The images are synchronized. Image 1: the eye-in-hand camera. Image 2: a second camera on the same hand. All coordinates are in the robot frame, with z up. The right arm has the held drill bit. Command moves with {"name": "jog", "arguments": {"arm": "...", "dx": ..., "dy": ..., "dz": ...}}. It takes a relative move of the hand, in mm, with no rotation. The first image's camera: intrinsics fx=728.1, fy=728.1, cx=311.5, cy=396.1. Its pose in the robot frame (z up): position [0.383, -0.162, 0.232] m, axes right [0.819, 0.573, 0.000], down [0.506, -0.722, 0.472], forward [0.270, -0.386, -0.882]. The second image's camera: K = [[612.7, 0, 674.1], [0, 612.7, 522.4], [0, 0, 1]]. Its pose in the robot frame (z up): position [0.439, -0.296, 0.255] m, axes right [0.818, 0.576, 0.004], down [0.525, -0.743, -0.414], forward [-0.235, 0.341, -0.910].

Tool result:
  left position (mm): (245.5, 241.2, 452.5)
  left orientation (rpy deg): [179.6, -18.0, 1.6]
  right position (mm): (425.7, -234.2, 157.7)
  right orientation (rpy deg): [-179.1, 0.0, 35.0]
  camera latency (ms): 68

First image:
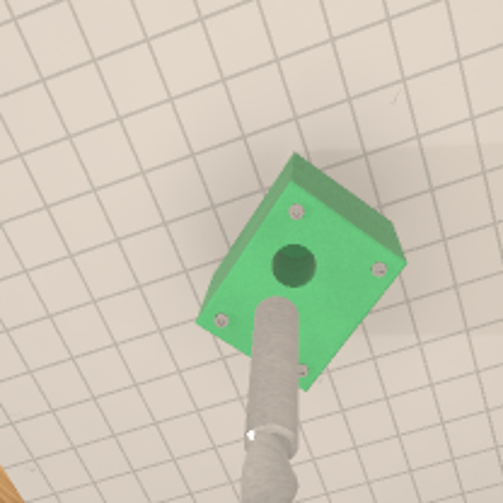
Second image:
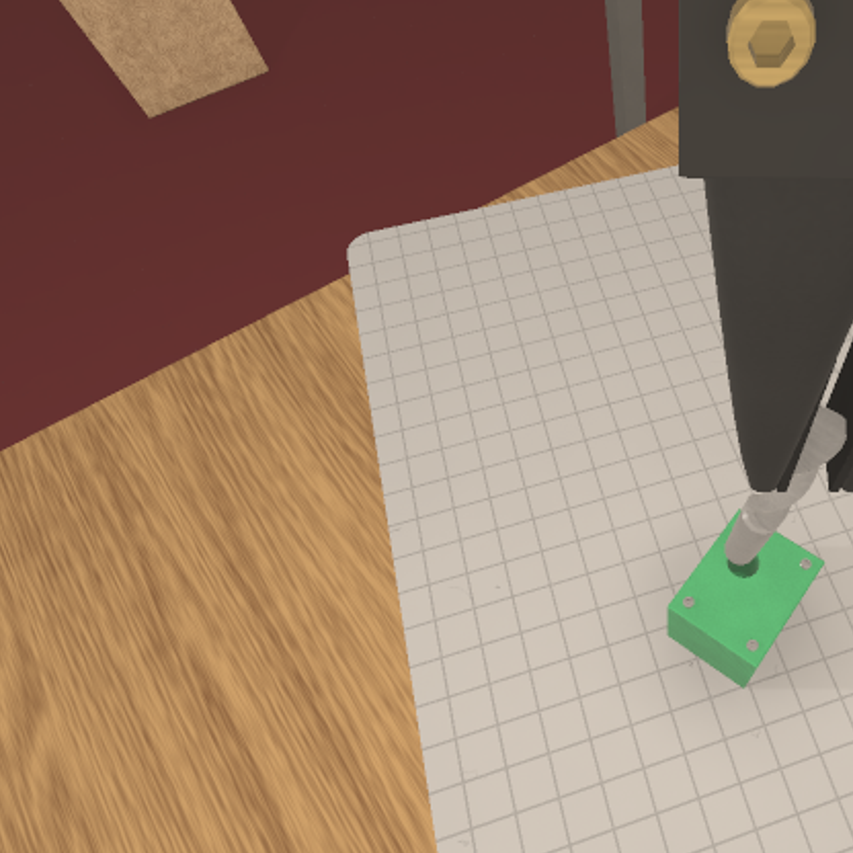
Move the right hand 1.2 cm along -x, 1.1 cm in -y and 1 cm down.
{"name": "jog", "arguments": {"arm": "right", "dx": -12.0, "dy": -11.0, "dz": -10.0}}
